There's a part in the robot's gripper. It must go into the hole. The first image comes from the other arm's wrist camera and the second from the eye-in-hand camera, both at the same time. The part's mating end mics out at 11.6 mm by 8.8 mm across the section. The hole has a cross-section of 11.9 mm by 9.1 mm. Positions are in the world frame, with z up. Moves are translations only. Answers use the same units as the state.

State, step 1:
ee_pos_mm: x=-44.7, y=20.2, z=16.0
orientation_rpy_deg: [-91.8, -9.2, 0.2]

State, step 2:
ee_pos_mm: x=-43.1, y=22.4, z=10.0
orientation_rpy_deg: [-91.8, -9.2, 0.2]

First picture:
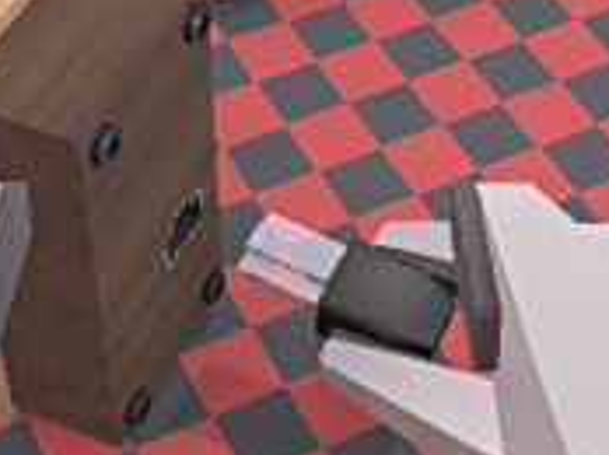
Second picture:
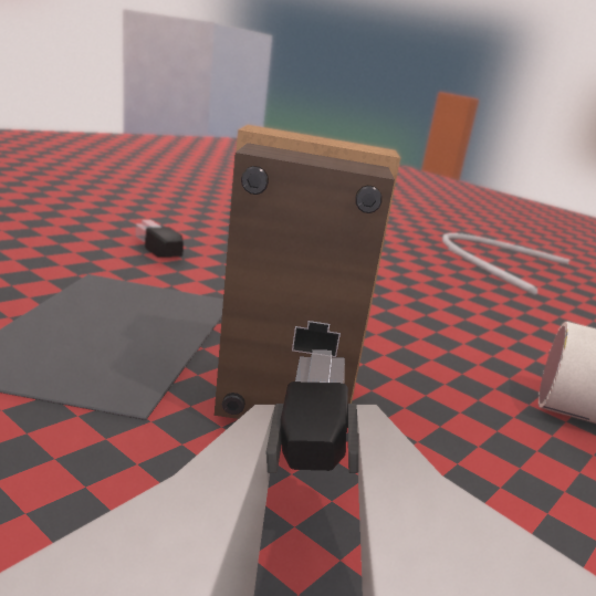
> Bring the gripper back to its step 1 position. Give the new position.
x=-44.7, y=20.2, z=16.0
